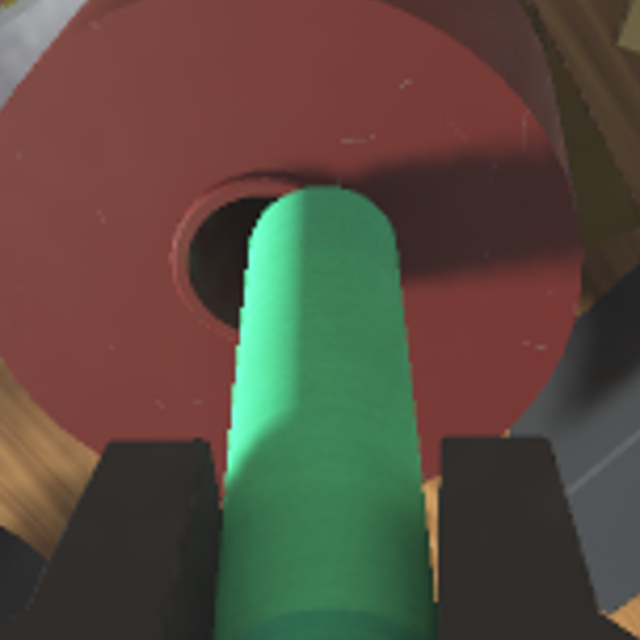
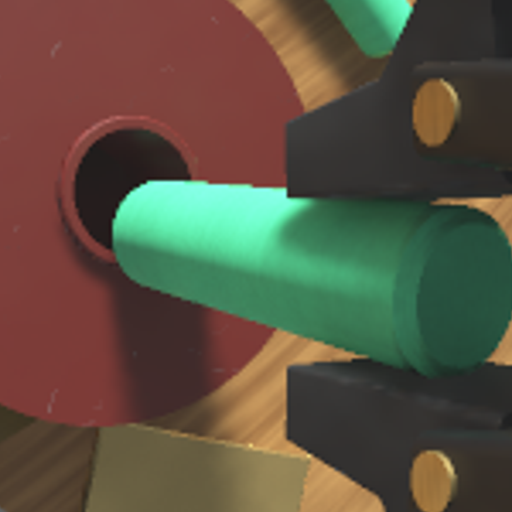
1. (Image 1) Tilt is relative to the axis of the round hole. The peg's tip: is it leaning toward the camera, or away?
away

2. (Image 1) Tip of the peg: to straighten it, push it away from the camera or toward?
Toward

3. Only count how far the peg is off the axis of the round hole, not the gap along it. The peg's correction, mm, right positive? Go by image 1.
-5 mm

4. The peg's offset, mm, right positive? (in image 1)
5 mm

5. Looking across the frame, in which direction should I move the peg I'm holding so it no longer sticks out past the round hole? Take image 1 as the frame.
To the left.

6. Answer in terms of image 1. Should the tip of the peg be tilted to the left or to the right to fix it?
The tip should be tilted to the right.

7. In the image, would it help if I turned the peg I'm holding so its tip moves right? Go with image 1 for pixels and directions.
Yes

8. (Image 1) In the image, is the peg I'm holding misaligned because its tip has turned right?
No

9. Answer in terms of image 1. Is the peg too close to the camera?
Yes.
